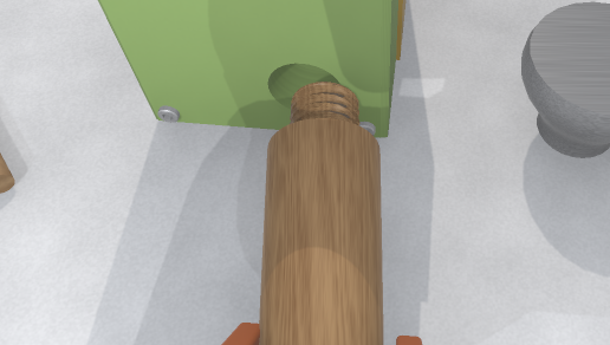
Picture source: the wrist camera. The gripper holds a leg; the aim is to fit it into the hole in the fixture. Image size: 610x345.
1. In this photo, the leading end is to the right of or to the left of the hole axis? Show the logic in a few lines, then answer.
Leading end at [325, 102], hole at [305, 90]
Gap along the axis ≈ 1.1 mm
Pushed straight in, it lands at [325, 99]
Its miss has a component of 21.3 px to the right
Scale that way ≈ 4.38 px/mm
Offset = 21.3 / 4.38 = 4.9 mm
Final answer: right
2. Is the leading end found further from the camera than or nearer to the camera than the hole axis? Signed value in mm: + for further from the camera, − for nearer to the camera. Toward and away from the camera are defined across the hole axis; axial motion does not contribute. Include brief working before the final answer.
Leading end at [325, 102], hole at [305, 90]
Gap along the axis ≈ 1.1 mm
Pushed straight in, it lands at [325, 99]
Its miss has a component of 4.6 px further from the camera
Scale that way ≈ 2.77 px/mm
Offset = 4.6 / 2.77 = 1.7 mm
Final answer: 1.7
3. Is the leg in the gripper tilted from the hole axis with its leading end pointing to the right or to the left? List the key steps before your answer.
Leading end at [325, 102]
50 mm back along its center line: [322, 308]
If it were straight, that would be at [287, 307]
The difference has a component of 33.9 px to the right
At about 5.37 px/mm, that's 33.9 / 5.37 = 6.3 mm
Its back end leans asin(6.3 / 50) = 7° that way, so its leading end points to the left
Final answer: left
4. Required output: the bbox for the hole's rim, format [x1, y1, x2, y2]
[267, 63, 343, 114]
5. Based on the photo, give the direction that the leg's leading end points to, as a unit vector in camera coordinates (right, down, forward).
[-0.06, -0.84, 0.53]
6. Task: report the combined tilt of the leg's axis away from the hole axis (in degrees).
7°
